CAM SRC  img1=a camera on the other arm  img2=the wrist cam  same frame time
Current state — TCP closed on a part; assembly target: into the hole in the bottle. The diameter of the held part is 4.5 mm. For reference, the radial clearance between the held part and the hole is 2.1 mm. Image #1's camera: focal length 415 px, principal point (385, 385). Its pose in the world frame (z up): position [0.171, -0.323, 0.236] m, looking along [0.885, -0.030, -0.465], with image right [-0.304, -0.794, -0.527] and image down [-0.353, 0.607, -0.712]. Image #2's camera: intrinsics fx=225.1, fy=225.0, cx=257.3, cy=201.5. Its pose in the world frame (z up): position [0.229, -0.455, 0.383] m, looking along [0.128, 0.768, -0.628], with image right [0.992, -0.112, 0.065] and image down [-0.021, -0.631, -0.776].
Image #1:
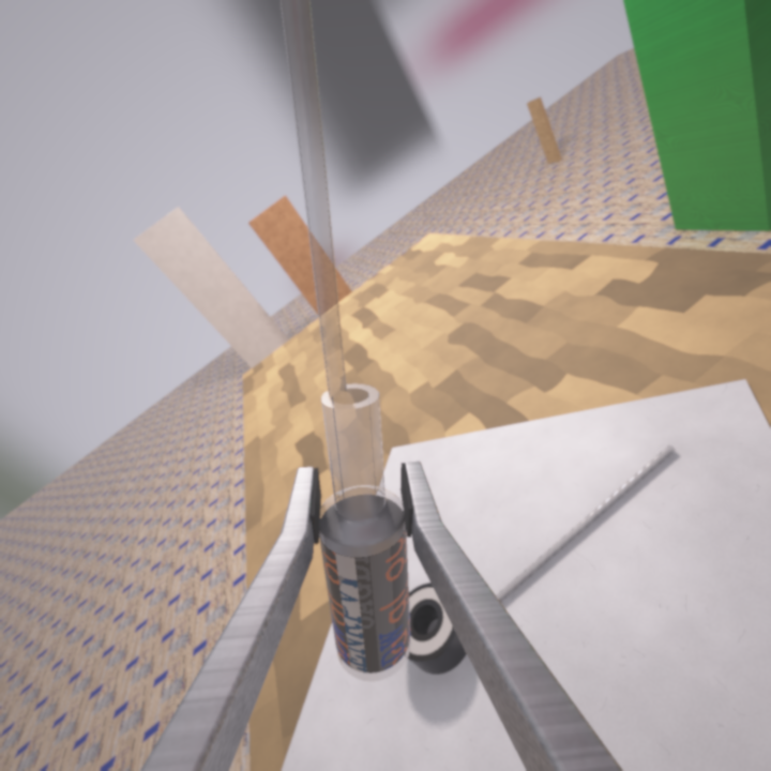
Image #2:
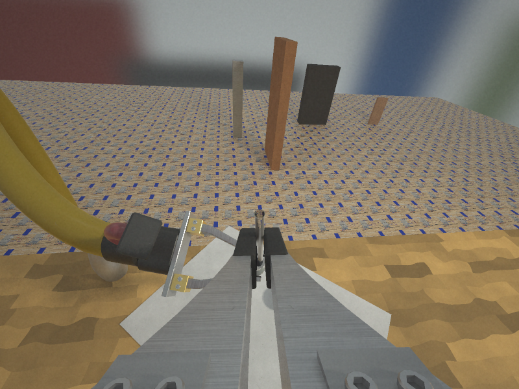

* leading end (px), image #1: (337, 392)
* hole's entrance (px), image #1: (350, 395)
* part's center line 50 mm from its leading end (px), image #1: (311, 147)
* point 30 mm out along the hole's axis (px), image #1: (337, 262)
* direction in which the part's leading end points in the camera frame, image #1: [0.04, 0.87, 0.50]
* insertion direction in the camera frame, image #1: [0.05, 0.91, 0.41]
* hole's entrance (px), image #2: (258, 261)
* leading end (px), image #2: (260, 259)
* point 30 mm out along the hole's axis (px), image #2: (261, 258)
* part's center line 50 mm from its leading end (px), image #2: (260, 251)
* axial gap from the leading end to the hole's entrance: 0.3 mm
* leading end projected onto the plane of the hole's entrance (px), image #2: (260, 259)
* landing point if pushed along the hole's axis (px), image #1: (337, 394)

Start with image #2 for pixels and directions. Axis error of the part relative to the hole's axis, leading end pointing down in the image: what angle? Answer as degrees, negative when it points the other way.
1

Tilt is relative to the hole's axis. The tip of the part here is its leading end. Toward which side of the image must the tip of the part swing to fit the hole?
Left

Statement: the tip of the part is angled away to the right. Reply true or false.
true

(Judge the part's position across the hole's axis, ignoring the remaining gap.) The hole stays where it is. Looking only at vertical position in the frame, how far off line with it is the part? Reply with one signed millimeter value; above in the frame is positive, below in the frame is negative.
+2.6 mm

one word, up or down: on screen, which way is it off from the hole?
up

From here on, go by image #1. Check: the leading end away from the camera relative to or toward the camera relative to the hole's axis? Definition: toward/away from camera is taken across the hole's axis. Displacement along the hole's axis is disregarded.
away

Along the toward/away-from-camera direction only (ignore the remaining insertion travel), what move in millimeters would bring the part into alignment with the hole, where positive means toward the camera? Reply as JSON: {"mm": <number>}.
{"mm": 1.7}
